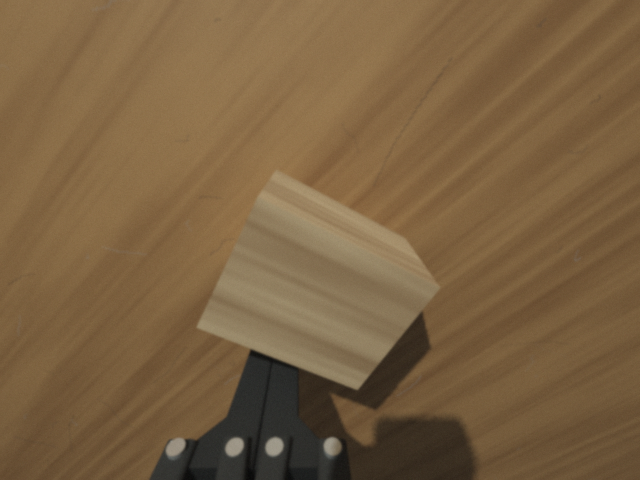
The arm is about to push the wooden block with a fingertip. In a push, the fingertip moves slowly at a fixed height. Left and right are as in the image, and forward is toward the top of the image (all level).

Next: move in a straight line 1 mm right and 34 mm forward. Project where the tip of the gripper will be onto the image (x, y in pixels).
[275, 288]

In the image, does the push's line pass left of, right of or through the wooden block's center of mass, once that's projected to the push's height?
Left of it

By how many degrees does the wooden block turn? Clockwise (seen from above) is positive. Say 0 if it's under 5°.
8
